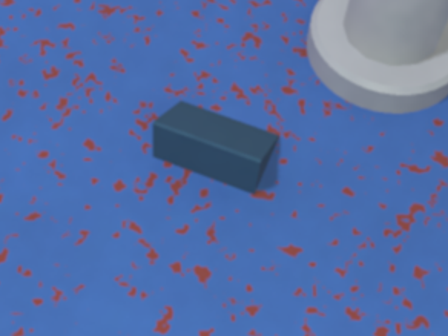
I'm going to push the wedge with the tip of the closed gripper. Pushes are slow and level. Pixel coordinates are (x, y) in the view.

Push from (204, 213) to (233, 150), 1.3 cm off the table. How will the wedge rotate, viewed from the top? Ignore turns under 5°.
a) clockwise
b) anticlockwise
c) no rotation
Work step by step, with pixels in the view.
In the view, it goes mostly up.
The center of mass is at (213, 143).
The push's line passes right of the center of mass.
Pushing up, right of the center of mass, turns it counterclockwise.
Answer: b
